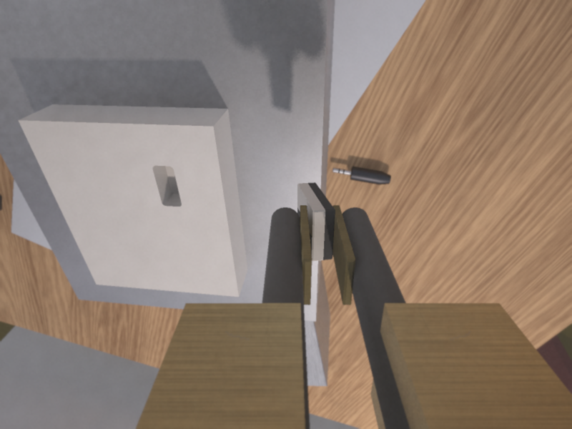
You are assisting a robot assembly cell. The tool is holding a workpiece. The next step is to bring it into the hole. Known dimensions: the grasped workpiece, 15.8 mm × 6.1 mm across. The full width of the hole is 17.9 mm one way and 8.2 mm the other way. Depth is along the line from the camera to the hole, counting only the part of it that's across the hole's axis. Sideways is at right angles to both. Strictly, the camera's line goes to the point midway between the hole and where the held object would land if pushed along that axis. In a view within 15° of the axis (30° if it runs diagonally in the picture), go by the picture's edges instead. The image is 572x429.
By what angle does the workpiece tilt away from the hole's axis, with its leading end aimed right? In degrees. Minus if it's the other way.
-11
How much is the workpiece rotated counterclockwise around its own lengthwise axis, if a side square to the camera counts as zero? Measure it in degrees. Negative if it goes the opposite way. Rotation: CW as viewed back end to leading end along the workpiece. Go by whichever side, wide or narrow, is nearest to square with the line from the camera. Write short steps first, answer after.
Across its leading end, its midline runs from [298, 205] to [314, 204]
Square to the camera, that would run from [299, 208] to [313, 201]
So it's rolled about 27° clockwise
Answer: -27
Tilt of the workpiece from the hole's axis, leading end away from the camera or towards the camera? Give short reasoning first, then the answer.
Leading end at [306, 205]
20 mm back along its center line: [321, 232]
If it were straight, that would be at [299, 243]
The difference has a component of 16.9 px towards the camera
At about 2.9 px/mm, that's 16.9 / 2.9 = 5.8 mm
Its back end leans asin(5.8 / 20) = 17° that way, so its leading end points away from the camera
Answer: away
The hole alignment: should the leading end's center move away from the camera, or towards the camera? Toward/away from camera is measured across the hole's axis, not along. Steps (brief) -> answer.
Leading end at [306, 205], hole at [167, 186]
Gap along the axis ≈ 12.2 mm
Pushed straight in, it lands at [309, 186]
Its miss has a component of 63.9 px towards the camera
Scale that way ≈ 2.23 px/mm
Offset = 63.9 / 2.23 = 28.7 mm
Answer: away
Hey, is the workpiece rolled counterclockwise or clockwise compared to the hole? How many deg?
1° clockwise
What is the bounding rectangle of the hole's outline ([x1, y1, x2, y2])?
[151, 165, 182, 207]
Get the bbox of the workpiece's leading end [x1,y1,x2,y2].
[298, 183, 314, 226]
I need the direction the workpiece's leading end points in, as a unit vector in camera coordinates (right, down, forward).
[-0.18, -0.41, 0.89]
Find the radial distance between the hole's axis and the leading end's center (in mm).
54.3
